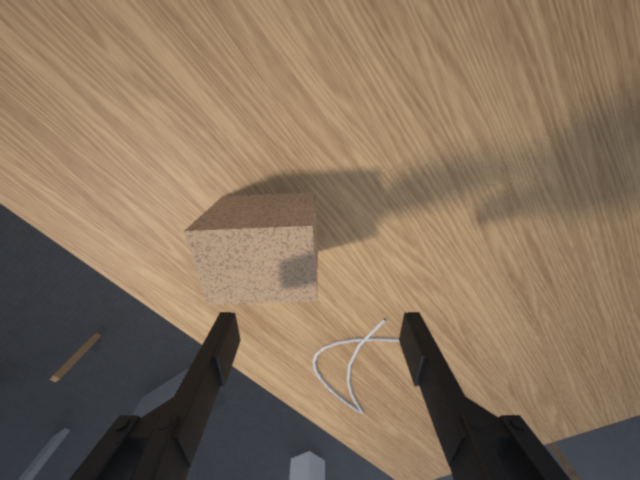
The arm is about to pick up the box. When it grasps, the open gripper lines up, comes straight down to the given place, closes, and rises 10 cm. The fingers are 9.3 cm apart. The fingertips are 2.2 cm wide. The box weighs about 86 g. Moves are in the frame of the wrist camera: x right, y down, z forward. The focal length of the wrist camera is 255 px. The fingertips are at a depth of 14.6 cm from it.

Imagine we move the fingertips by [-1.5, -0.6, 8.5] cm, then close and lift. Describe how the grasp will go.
The fingers miss it, and close on air.

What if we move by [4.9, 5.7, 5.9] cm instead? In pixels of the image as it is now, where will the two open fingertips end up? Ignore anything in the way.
[322, 372] and [437, 372]

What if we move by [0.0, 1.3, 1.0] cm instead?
[243, 341] and [395, 341]

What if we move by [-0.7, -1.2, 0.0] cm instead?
[226, 305] and [389, 305]

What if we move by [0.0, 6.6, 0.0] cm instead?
[238, 441] and [400, 440]
